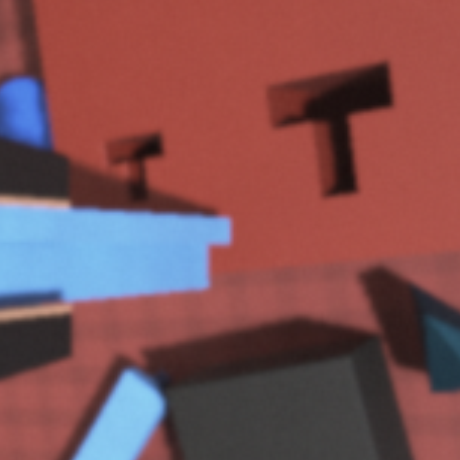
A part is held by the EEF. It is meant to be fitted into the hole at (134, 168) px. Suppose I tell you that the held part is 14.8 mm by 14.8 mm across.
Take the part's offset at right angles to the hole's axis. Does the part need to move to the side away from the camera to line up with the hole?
Yes

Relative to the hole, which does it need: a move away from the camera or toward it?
away

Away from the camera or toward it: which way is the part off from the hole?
toward

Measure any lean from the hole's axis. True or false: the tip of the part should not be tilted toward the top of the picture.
False

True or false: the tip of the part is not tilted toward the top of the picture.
True

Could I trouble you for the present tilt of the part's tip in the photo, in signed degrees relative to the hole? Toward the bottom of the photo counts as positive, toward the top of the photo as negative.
+5°

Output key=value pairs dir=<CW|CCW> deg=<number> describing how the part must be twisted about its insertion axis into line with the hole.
dir=CCW deg=5

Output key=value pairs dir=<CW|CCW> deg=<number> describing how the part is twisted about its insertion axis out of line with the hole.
dir=CW deg=5

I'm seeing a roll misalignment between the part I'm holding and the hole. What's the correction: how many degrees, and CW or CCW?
5° CCW

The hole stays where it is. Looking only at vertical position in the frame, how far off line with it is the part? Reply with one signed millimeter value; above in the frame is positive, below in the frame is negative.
-21 mm

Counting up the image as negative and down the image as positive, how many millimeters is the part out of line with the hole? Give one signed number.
+21 mm
